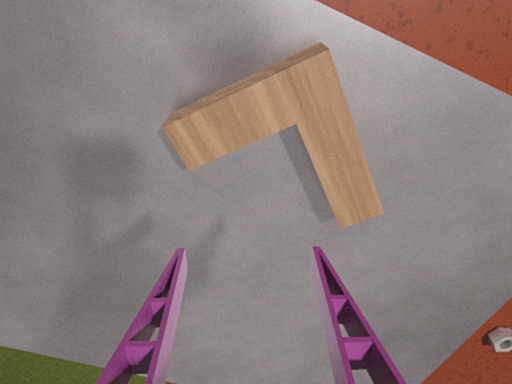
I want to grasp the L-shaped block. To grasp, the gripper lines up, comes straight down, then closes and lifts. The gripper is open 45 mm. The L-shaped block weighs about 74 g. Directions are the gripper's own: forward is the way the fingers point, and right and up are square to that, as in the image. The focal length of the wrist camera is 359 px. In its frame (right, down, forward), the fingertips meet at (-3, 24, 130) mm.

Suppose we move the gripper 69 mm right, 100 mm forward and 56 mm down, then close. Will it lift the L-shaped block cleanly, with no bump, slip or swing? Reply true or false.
false

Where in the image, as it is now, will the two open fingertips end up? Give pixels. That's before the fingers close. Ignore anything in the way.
(317, 224) and (382, 223)

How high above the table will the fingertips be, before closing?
11 mm
